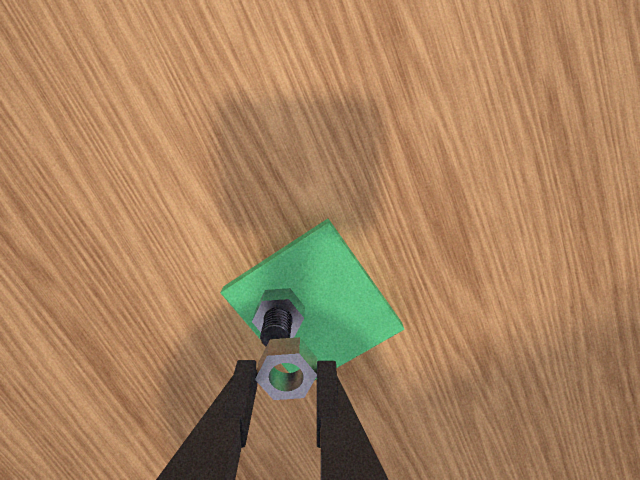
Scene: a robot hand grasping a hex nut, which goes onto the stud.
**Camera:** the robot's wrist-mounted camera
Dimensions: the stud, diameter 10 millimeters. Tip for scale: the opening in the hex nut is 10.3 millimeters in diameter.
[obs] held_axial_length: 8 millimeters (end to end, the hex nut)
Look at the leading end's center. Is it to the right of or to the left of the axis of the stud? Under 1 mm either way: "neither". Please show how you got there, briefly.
Leading end at (287, 359), stud at (275, 338)
Gap along the axis ≈ 7.1 mm
Pushed straight on, it lands at (289, 346)
Its miss has a component of 15.2 px to the right
Scale that way ≈ 3.06 px/mm
Offset = 15.2 / 3.06 = 5.0 mm
Final answer: right
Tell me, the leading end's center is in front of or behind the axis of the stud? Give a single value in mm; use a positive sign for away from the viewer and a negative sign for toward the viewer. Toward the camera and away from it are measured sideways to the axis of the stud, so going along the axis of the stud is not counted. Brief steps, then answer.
Leading end at (287, 359), stud at (275, 338)
Gap along the axis ≈ 7.1 mm
Pushed straight on, it lands at (289, 346)
Its miss has a component of 6.3 px away from the viewer
Scale that way ≈ 2.6 px/mm
Offset = 6.3 / 2.6 = 2.4 mm
Final answer: 2.4
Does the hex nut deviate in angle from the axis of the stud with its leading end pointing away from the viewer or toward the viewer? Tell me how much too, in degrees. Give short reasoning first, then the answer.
If it were straight, the hex nut would be seen about 36° from end-on
It's seen about 37° from end-on
Its back end leans 37 - 36 = 1° away from the viewer, so its leading end points toward the viewer
Final answer: 1 degree toward
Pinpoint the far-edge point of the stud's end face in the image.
(273, 350)
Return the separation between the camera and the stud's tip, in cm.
14.2 cm
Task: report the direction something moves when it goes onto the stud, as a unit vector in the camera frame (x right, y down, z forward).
[0.00, -0.35, 0.94]
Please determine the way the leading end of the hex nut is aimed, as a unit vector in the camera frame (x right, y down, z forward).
[-0.01, -0.35, 0.94]
